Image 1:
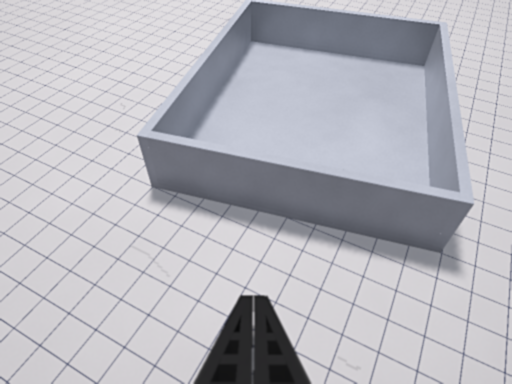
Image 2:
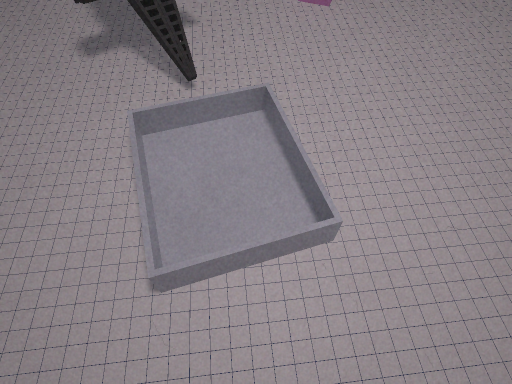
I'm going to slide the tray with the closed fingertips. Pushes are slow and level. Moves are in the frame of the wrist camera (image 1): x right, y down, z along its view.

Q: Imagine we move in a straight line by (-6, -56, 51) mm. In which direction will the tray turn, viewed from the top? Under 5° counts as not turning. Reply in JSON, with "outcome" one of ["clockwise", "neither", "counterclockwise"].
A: {"outcome": "clockwise"}

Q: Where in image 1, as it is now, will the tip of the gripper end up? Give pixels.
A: (239, 143)

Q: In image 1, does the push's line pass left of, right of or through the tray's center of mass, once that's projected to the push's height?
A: Left of it

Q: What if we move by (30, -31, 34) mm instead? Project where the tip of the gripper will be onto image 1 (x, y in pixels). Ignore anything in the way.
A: (331, 201)

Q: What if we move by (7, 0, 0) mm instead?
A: (277, 307)
